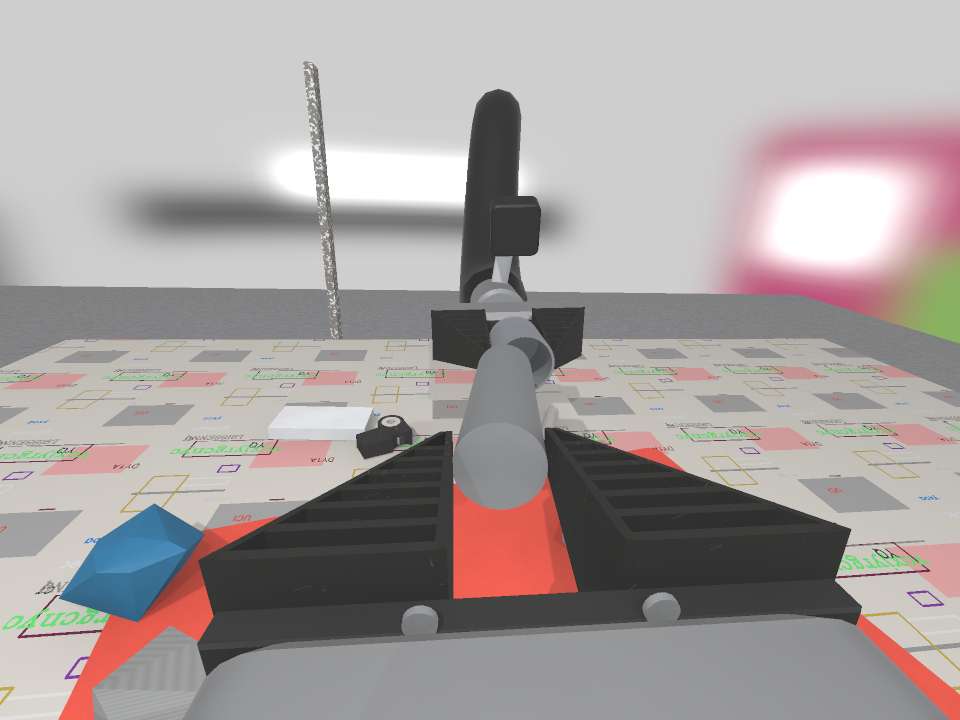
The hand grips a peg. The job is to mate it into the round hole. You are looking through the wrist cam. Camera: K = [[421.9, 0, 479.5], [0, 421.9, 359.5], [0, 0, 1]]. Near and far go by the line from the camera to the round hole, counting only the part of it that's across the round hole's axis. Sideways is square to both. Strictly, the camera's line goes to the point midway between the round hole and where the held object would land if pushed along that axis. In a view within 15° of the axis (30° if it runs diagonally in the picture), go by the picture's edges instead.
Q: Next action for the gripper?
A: Tilt the peg's back end 5° right and 6° away from the camera, pivoting on its tip. Move the peg 0.0103 m right and 0.0049 m away from the camera. Then guide it straight in.
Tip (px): [504, 370]
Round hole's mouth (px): [524, 364]
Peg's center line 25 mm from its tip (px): [503, 387]
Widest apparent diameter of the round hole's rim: 56 px
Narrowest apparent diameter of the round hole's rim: 52 px
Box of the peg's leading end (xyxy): [477, 344, 531, 395]
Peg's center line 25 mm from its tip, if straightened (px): [510, 390]
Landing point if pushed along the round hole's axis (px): [501, 363]
